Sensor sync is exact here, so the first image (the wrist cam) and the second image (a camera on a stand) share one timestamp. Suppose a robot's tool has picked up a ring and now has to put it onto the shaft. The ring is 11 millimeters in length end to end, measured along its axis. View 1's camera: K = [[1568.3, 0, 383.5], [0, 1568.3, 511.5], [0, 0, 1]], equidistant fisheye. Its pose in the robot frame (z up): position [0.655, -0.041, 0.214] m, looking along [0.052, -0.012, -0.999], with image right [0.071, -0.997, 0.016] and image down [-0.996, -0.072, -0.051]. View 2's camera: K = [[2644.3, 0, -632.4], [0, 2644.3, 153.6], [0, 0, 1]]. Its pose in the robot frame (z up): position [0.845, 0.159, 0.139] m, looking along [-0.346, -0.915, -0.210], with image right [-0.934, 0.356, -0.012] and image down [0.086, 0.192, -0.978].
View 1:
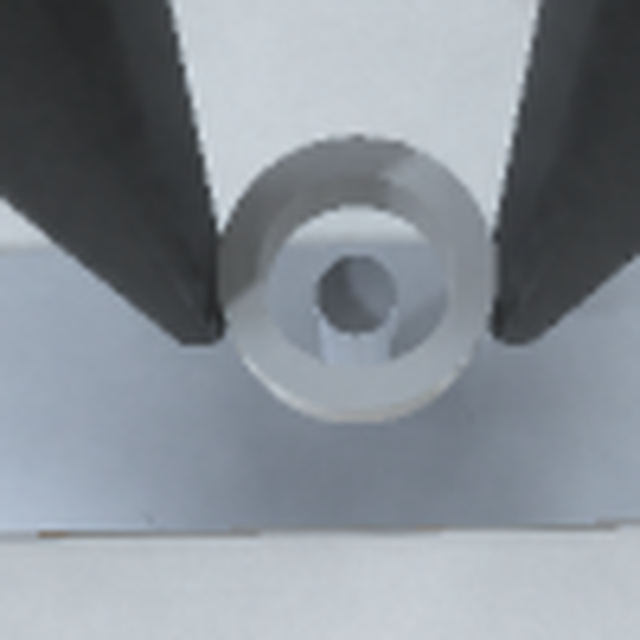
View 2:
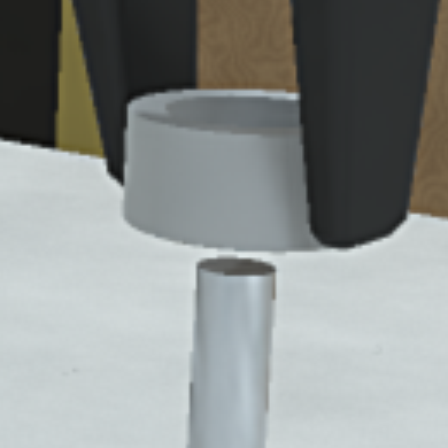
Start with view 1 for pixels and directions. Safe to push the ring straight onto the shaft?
Yes. It's lined up and straight, so guide it straight on.

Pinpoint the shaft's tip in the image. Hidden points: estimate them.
(356, 294)

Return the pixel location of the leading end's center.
(357, 295)

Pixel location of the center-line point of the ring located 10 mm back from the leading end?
(356, 272)

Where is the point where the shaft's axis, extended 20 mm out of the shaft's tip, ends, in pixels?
(356, 246)

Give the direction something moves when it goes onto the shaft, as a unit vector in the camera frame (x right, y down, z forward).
[-0.02, 0.05, 1.00]

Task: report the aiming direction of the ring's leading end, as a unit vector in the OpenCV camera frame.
[-0.02, 0.05, 1.00]

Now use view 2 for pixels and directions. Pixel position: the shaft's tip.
(236, 266)

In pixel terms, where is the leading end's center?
(245, 224)

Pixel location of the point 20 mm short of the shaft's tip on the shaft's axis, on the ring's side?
(248, 59)

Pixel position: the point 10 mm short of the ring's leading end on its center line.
(251, 120)

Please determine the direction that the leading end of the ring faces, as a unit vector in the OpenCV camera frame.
[0.01, 0.98, 0.21]

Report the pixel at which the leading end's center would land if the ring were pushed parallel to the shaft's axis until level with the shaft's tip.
(243, 265)

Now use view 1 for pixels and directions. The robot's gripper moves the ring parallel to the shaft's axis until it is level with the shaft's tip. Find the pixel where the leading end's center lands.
(357, 303)

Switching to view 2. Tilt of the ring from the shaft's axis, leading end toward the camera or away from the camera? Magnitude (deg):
0.0°

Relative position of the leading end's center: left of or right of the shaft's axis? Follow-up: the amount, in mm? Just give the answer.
1 mm right
